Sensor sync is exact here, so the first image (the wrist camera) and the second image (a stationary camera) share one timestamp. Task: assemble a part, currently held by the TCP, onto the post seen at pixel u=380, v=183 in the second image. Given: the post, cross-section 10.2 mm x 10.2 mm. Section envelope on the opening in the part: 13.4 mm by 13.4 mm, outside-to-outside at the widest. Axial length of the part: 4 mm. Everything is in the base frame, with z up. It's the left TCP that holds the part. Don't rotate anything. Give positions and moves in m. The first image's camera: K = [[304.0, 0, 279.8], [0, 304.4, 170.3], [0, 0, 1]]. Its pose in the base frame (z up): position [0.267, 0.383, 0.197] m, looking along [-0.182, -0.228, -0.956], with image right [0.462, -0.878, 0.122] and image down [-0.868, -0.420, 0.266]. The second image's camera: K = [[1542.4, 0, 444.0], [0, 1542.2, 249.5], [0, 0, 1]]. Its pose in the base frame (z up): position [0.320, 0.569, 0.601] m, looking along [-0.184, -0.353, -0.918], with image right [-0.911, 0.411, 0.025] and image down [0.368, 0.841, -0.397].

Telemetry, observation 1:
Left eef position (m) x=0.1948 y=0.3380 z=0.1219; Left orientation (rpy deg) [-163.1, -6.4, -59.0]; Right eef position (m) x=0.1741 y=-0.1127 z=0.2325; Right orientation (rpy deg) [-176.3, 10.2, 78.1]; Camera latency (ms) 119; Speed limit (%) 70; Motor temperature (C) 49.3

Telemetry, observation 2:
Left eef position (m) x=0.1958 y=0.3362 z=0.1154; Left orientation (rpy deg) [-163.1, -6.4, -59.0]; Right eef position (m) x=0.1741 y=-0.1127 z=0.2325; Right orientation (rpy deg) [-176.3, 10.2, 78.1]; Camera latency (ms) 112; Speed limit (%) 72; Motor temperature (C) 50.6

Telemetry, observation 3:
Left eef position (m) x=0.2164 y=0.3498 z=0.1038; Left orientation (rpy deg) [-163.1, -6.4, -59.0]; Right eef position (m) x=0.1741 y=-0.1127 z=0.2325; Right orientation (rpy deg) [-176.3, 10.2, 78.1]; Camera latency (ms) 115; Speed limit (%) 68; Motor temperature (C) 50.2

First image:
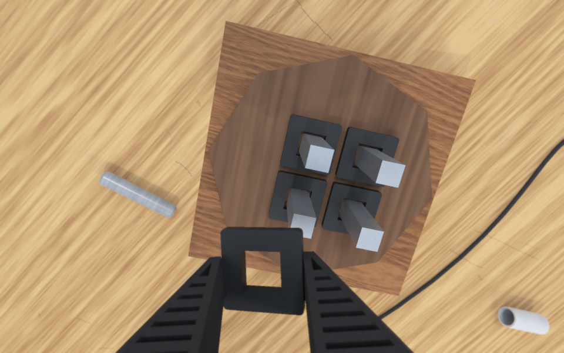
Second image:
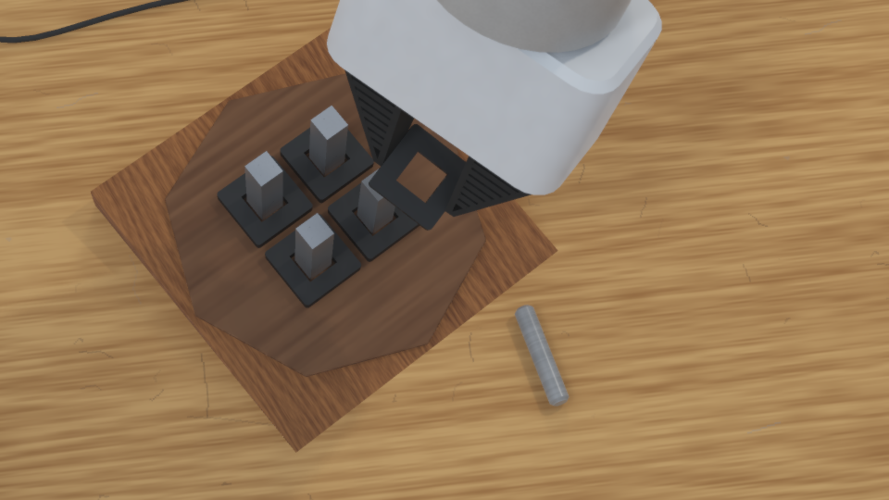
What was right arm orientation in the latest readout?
[-176.3, 10.2, 78.1]
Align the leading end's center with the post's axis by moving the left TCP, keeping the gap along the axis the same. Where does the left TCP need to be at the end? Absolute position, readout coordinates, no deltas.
x=0.2243 y=0.3364 z=0.1056
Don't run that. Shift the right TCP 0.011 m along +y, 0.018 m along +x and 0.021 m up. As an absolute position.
x=0.1921 y=-0.1017 z=0.2535
